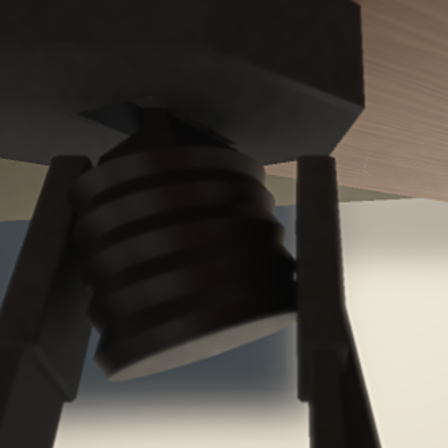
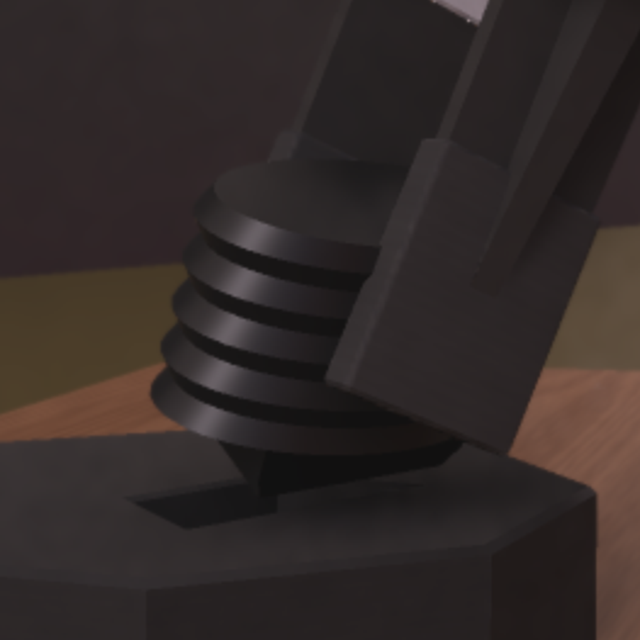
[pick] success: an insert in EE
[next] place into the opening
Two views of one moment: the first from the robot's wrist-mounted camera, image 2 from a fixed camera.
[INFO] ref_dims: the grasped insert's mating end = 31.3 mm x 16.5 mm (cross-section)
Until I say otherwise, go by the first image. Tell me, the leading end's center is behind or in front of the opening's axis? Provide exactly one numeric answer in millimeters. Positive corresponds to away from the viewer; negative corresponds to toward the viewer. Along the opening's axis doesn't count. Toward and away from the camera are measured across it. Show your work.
The first image: leading end at (167, 150), opening at (152, 127)
The second image: leading end at (313, 451), opening at (255, 494)
Let g be the gap along the axis, d the offset away from the first image's camera, and s the offset to the right in the first image
s ≈ 3.0 mm
In the first image it looks 3.7 mm out along the axis: 0.97 g + 0.23 d = 3.7
In the second image it looks 6.6 mm across the axis (right is positive): -0.98 d + 0.18 s = 6.6
Solving: g = 5.3 mm, d = -6.2 mm
Answer: -6.2
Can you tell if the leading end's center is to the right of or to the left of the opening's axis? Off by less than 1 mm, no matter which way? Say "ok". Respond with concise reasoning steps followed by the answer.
Leading end at (167, 150), opening at (152, 127)
Gap along the axis ≈ 5.3 mm
Pushed straight in, it lands at (170, 120)
Its miss has a component of 17.2 px to the right
Scale that way ≈ 5.71 px/mm
Offset = 17.2 / 5.71 = 3.0 mm
Answer: right
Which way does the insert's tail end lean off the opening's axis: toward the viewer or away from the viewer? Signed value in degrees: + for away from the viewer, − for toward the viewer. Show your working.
If it were straight, the insert would be seen about 79° from end-on
It's seen about 69° from end-on
Its tail end leans 79 - 69 = 10° toward the viewer, so its leading end points away from the viewer
Answer: -10
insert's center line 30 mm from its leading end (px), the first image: (216, 334)
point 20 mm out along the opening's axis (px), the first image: (141, 243)
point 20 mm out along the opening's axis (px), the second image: (254, 324)
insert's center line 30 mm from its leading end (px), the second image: (377, 214)
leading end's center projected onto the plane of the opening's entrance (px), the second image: (313, 496)
